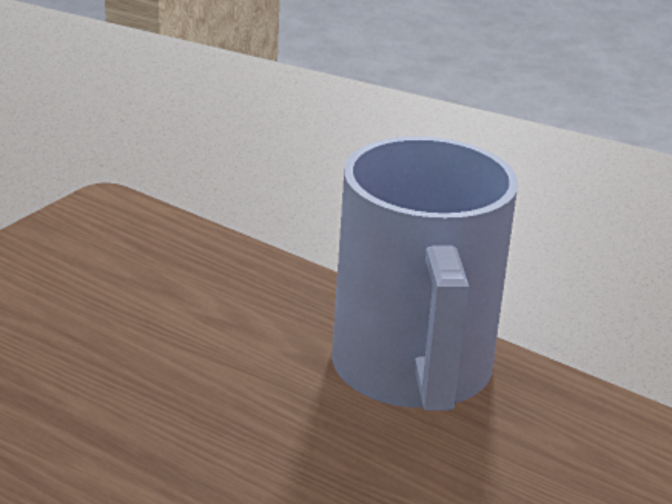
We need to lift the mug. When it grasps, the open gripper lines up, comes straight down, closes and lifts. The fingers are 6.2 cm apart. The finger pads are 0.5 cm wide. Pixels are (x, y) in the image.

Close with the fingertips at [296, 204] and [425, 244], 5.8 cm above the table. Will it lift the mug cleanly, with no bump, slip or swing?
Yes
